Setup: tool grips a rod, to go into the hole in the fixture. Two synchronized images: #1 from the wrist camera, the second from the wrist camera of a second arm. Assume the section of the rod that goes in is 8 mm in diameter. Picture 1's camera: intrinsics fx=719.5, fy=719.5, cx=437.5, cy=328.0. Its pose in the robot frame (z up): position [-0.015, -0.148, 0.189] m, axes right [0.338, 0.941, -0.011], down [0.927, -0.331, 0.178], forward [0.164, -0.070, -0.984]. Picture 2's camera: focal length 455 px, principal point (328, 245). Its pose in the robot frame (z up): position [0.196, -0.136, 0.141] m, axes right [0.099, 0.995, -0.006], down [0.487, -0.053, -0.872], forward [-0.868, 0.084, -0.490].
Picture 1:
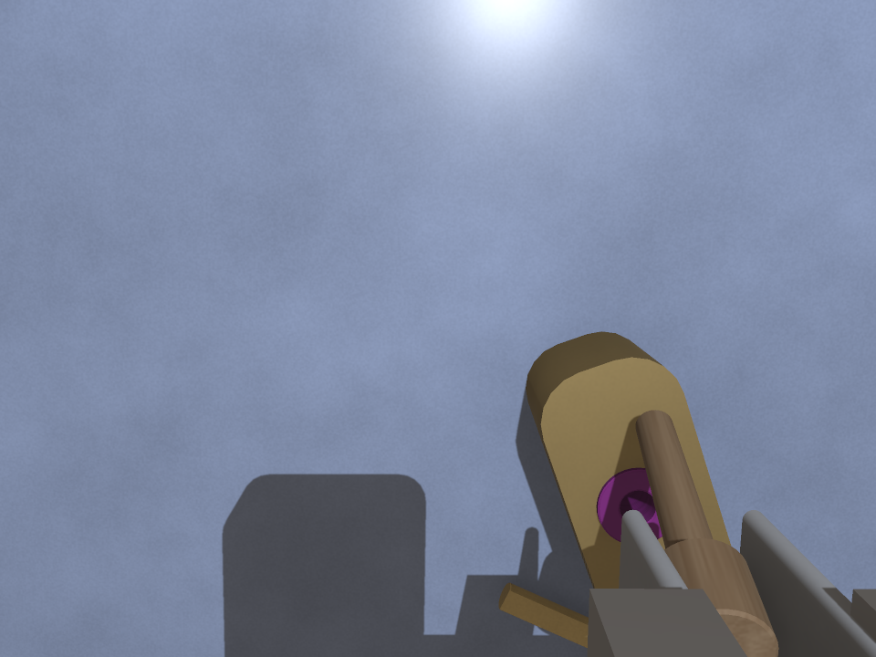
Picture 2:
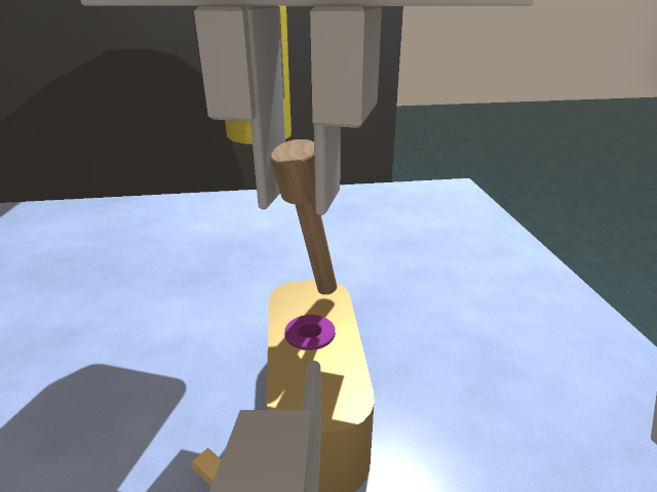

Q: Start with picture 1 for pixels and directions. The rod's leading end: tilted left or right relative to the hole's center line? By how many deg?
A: Right, 6 degrees

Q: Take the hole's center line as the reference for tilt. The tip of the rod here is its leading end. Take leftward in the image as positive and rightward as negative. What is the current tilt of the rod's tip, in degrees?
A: -6°

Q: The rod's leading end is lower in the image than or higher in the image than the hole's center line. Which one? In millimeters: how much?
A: Higher, 21.5 mm

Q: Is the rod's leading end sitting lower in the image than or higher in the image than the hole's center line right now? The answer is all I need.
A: Higher

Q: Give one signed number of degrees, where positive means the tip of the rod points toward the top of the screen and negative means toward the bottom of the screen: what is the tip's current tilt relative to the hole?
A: 13

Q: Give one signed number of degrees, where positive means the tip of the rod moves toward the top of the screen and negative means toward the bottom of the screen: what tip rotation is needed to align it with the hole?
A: -13

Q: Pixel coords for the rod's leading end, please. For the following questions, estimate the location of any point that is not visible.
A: (653, 423)

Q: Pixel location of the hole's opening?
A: (638, 508)

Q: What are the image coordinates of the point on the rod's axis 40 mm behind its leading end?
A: (689, 544)

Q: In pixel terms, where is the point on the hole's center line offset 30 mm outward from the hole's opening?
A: (680, 575)

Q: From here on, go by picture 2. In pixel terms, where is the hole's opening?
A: (309, 329)

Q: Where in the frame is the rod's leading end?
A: (327, 289)

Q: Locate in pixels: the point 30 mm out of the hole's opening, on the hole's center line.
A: (307, 259)

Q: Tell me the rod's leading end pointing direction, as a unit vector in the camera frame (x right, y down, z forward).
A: [0.17, 0.75, 0.64]

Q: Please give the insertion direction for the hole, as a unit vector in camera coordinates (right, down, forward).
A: [0.01, 0.87, 0.49]

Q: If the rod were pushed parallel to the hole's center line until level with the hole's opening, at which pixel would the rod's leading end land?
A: (327, 296)

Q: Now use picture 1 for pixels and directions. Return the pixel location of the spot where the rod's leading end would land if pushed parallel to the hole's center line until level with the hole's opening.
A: (648, 418)

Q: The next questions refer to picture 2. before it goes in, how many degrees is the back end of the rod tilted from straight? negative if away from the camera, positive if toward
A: +11°

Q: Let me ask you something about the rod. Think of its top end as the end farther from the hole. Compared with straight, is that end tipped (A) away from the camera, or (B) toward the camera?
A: B

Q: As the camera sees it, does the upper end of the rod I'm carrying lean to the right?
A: No

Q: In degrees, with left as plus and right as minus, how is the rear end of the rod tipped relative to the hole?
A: +10°

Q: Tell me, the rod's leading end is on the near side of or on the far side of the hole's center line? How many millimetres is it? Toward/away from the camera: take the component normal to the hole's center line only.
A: Far side, 20.3 mm

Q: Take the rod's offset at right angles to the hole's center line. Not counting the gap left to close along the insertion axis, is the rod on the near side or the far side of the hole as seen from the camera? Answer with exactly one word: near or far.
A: far
